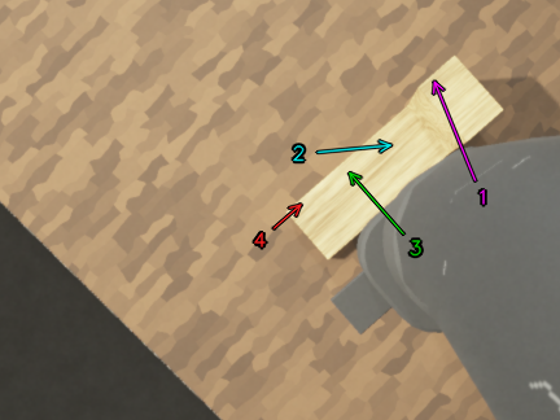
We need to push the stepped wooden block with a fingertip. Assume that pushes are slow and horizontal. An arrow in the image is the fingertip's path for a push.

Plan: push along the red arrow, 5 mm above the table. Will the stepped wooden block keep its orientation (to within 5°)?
Yes.
